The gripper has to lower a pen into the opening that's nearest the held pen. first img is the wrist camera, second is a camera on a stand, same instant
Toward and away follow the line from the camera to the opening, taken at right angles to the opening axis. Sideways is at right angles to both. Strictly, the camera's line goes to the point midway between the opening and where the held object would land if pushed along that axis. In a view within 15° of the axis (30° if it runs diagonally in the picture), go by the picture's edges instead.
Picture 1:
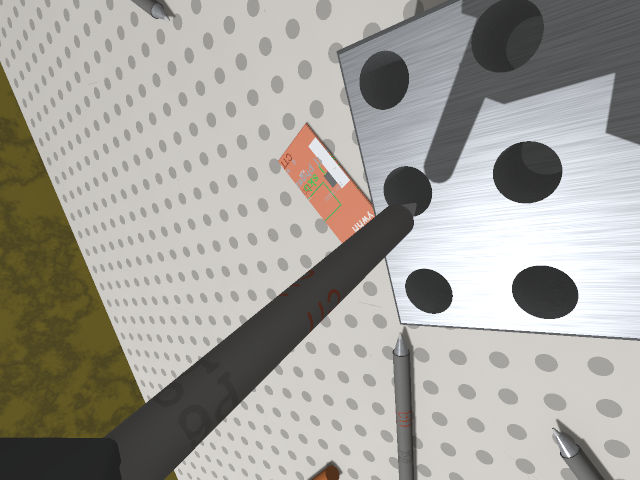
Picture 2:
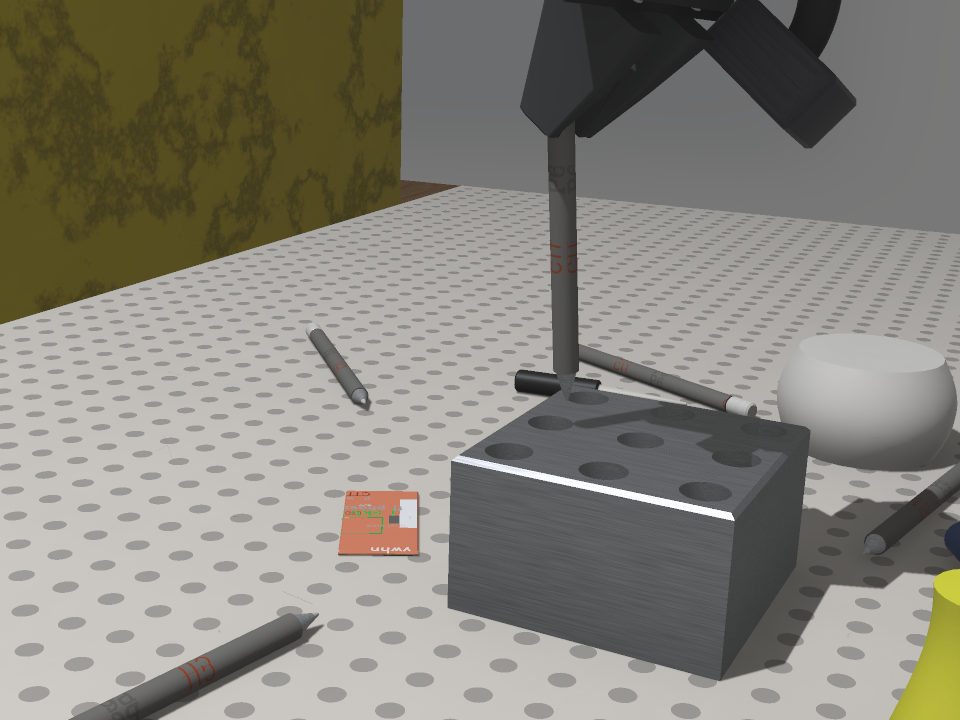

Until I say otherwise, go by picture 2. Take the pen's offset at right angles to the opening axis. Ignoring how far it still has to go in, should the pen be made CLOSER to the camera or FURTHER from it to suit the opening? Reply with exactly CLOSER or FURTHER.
FURTHER
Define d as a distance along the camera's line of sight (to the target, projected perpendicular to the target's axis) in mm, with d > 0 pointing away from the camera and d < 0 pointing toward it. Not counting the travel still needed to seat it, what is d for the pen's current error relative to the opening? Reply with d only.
-5
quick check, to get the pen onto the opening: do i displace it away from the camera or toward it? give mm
away from the camera, 5 mm
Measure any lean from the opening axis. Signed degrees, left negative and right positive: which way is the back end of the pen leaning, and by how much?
-4°
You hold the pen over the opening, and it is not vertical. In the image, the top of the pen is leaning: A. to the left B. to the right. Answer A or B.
A
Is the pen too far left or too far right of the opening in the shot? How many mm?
Right, 6 mm
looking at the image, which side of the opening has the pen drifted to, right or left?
right
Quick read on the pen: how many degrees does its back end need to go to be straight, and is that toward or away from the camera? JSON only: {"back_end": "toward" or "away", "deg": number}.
{"back_end": "away", "deg": 5}
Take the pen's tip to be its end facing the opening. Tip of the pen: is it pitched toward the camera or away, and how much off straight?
Away, 5°
